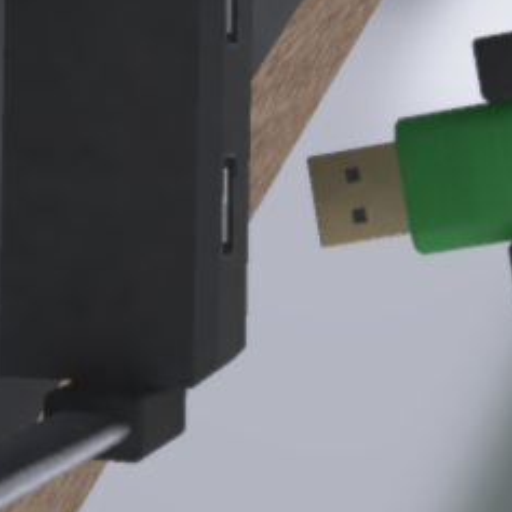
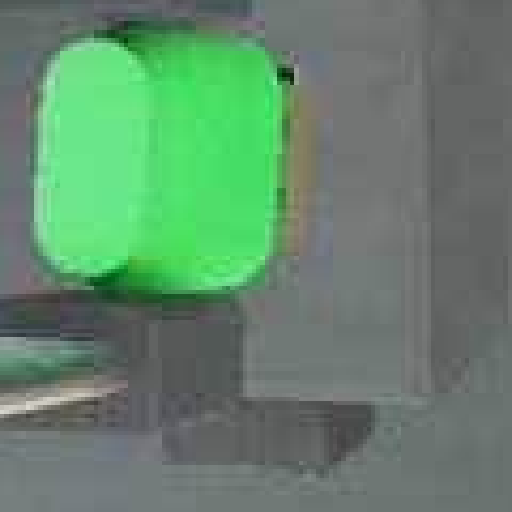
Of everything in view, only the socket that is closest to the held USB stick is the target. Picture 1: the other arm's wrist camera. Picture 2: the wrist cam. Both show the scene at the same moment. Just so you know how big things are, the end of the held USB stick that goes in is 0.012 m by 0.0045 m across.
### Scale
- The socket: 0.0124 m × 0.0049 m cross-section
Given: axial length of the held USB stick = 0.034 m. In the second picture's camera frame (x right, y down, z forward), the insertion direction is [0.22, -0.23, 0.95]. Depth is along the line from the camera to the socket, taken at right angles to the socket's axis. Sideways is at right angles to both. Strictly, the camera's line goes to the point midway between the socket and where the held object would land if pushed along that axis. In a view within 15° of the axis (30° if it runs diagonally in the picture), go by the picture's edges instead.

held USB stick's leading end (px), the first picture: (317, 202)
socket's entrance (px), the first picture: (228, 205)
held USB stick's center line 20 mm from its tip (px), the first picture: (467, 176)
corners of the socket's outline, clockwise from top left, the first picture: (224, 158), (234, 157), (233, 252), (222, 256)
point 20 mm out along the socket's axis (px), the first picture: (382, 211)
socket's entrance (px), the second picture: (268, 143)
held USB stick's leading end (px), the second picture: (280, 163)
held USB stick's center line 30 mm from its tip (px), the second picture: (120, 158)
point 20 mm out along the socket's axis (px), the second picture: (176, 193)
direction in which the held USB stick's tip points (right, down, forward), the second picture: [0.22, -0.03, 0.97]
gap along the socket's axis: 10.6 mm
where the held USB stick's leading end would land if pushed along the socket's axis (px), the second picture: (323, 139)
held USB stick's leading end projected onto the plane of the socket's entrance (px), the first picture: (238, 199)
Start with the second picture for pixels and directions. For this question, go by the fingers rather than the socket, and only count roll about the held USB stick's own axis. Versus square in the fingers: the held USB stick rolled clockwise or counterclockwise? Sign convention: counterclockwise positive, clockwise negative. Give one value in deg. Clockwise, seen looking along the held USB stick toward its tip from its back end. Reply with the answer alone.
-2
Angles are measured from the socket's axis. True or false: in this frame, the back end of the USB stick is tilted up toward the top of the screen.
True
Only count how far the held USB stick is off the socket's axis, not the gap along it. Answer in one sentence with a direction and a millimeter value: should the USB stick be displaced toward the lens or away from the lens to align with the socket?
It should be displaced 4.4 mm away from the lens.
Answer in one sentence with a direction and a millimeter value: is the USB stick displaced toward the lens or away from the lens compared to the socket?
It is displaced 4.4 mm toward the lens.
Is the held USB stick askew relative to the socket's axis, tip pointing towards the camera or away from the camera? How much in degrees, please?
away, 5°
